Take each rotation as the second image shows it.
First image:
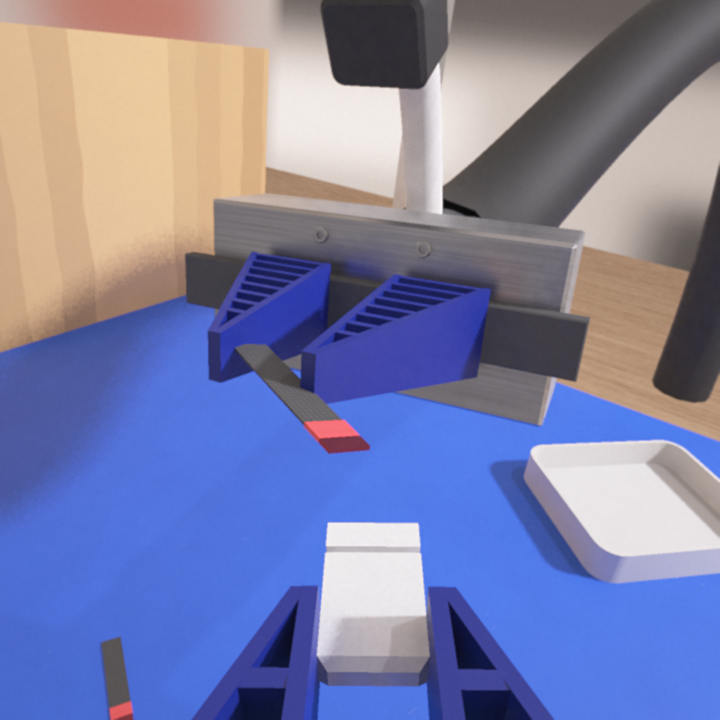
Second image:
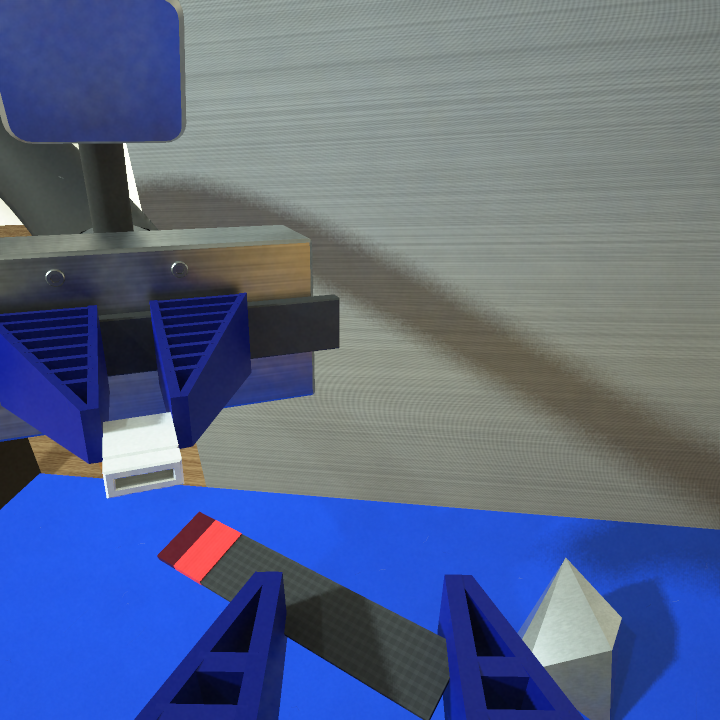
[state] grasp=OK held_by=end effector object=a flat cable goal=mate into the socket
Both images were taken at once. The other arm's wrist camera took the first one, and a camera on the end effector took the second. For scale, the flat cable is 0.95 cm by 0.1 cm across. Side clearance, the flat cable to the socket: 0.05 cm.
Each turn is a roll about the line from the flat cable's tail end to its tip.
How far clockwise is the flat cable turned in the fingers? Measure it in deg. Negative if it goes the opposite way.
-19
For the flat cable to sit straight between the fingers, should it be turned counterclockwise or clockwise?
clockwise
